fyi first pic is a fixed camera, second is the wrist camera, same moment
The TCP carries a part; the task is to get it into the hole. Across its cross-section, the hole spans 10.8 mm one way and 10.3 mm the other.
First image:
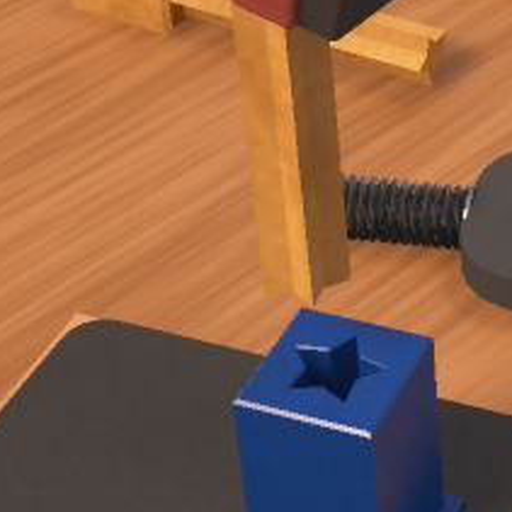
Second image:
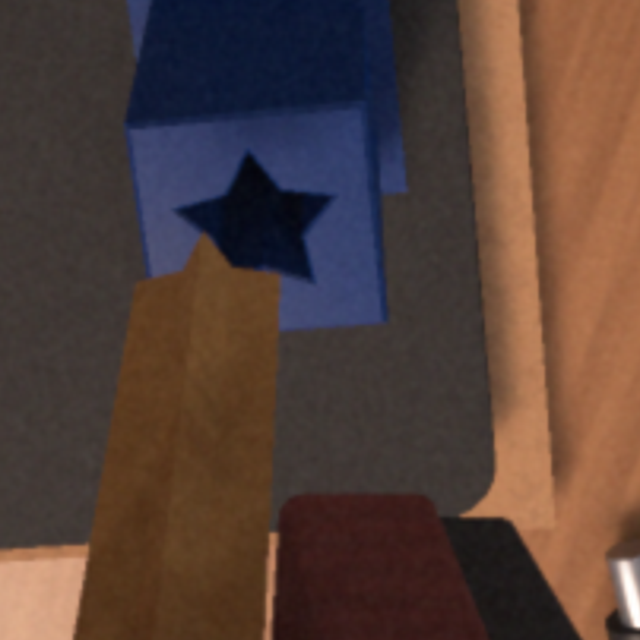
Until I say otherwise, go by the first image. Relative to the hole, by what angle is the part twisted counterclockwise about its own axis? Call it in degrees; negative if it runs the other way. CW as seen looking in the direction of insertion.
-2
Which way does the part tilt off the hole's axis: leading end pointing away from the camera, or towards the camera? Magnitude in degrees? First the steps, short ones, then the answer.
If it were straight, the part would be seen about 52° from end-on
It's seen about 52° from end-on
Its back end leans 52 - 52 = 0°
Final answer: 0°
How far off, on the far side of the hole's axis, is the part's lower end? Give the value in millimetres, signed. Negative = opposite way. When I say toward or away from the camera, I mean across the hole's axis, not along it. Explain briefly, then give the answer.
The first image: leading end at (306, 278), hole at (334, 367)
The second image: leading end at (210, 298), hole at (257, 226)
Let g be the gap along the axis, d the offset away from the first image's camera, and s the offset to the right in the first image
s ≈ -2.1 mm
In the first image it looks 9.7 mm out along the axis: 0.76 g + 0.66 d = 9.7
In the second image it looks 4.9 mm out along the axis: 0.43 g - 0.7 d - 0.57 s = 4.9
Solving: g = 11.3 mm, d = 1.7 mm
Final answer: 1.7
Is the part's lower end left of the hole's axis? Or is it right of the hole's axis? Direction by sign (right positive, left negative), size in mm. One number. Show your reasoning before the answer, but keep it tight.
Leading end at (306, 278), hole at (334, 367)
Gap along the axis ≈ 11.4 mm
Pushed straight in, it lands at (314, 359)
Its miss has a component of 19.1 px left
Scale that way ≈ 9.12 px/mm
Offset = 19.1 / 9.12 = 2.1 mm
Final answer: -2.1
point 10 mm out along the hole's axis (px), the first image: (327, 296)
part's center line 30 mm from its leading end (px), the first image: (281, 42)
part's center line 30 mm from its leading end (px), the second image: (181, 564)
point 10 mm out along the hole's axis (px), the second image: (253, 292)
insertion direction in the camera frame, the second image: [0.10, -0.40, 0.91]
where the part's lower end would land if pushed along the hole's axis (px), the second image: (218, 223)
